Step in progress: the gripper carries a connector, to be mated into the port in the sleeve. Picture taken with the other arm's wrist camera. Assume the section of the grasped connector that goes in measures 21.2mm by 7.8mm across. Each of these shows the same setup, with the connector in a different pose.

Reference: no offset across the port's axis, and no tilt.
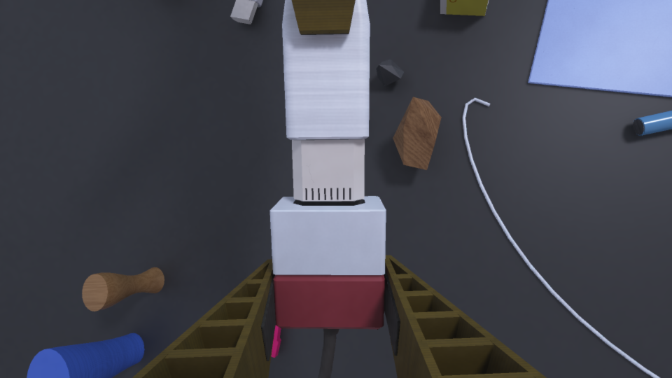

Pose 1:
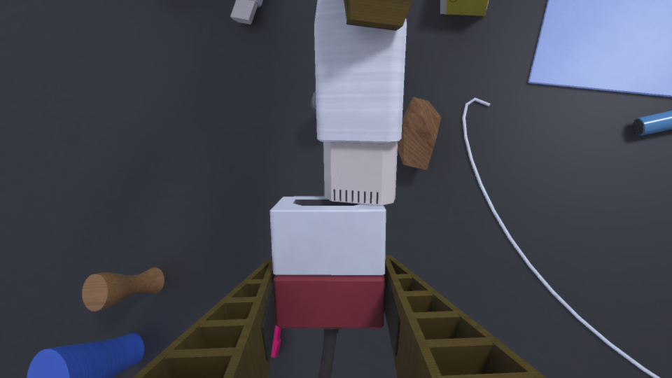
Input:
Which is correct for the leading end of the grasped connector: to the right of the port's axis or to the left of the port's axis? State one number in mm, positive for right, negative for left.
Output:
8.9

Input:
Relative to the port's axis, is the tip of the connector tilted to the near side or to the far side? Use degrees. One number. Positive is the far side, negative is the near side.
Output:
5

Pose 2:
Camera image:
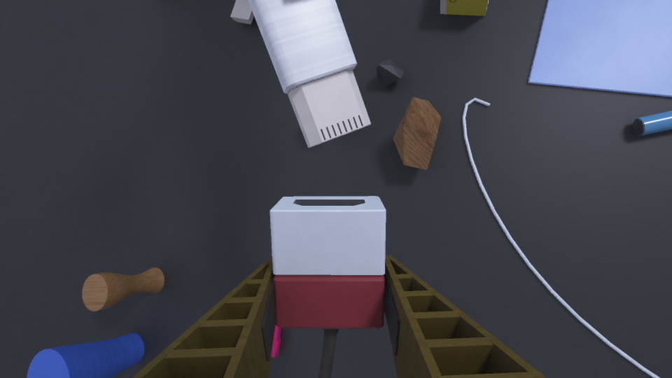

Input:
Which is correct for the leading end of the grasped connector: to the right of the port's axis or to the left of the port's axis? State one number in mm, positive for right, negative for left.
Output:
4.0

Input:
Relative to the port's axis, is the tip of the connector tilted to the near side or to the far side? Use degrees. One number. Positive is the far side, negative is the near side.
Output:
-1
